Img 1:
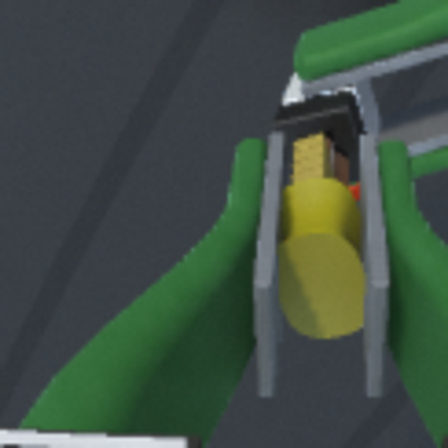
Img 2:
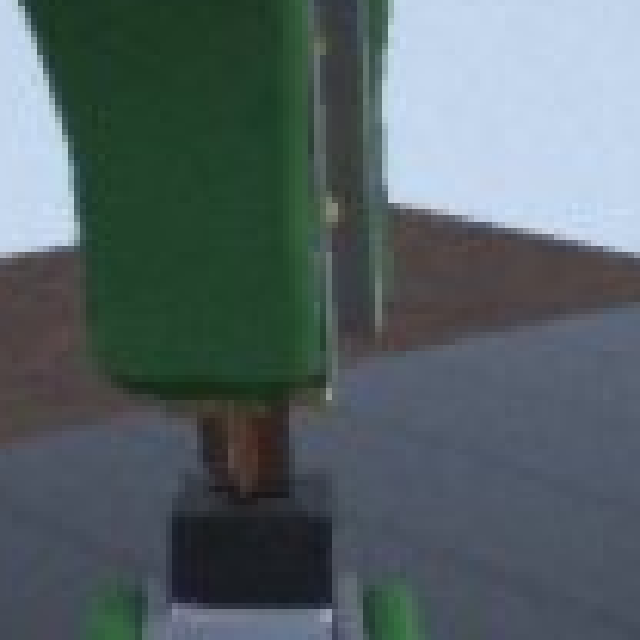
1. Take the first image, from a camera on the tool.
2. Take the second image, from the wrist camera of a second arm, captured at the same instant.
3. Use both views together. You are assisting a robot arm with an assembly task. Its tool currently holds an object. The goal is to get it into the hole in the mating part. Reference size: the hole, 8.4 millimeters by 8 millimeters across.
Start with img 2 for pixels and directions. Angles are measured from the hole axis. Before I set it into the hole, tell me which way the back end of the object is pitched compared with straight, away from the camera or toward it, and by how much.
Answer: Toward the camera by 6°
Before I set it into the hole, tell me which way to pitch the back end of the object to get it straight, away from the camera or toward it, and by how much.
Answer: Away from the camera by 6°
